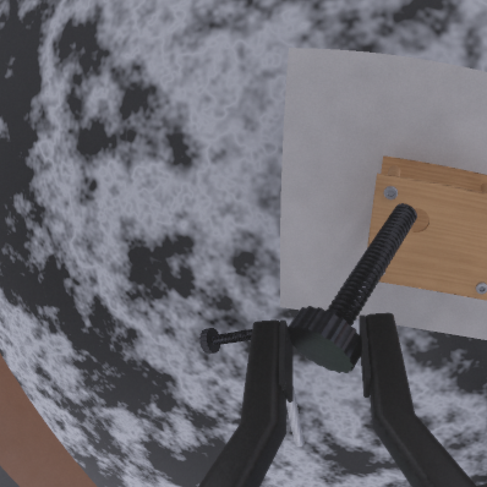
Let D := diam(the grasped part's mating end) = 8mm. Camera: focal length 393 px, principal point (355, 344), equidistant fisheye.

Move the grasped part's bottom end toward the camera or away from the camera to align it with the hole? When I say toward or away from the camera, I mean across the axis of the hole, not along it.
Away
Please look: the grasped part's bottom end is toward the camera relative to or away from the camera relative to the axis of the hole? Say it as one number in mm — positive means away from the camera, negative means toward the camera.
-6
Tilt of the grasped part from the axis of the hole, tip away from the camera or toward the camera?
Toward
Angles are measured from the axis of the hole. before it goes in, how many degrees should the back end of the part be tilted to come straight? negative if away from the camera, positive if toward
+22°
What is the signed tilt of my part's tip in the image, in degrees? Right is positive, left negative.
22°
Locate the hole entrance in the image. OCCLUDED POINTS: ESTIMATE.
(416, 220)
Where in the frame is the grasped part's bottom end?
(406, 212)
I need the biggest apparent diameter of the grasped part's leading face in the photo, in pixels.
24 px
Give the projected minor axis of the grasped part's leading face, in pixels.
17 px
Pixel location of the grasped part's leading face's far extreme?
(408, 221)
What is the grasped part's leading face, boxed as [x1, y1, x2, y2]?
[395, 202, 417, 221]
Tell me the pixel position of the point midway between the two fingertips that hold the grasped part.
(324, 329)
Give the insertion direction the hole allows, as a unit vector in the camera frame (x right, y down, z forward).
[0.13, -0.61, 0.78]
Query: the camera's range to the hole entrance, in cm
13.8 cm
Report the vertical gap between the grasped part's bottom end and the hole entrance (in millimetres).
9 mm
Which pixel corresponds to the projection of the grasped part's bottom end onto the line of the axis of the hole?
(416, 229)
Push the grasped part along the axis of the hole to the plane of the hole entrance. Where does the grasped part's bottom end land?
(406, 204)
